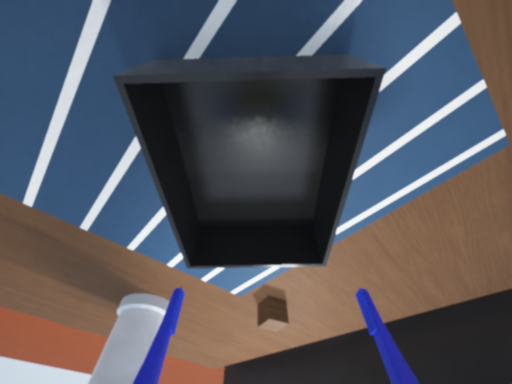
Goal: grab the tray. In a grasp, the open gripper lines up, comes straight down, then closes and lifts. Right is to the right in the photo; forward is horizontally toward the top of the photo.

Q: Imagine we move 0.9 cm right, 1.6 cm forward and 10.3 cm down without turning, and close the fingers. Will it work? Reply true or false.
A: false
